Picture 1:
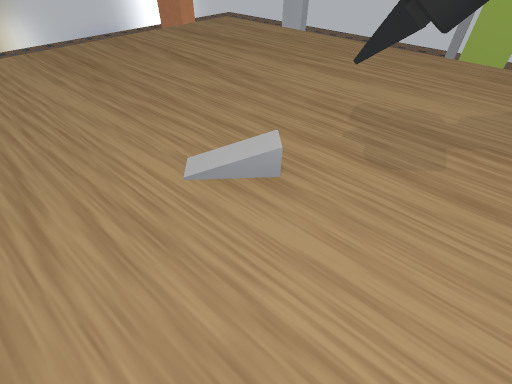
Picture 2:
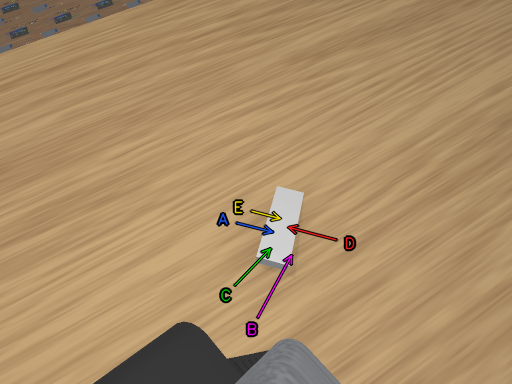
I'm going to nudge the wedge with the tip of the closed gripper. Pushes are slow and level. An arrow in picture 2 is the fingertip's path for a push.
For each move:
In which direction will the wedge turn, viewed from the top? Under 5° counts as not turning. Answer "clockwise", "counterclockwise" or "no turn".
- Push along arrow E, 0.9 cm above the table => clockwise
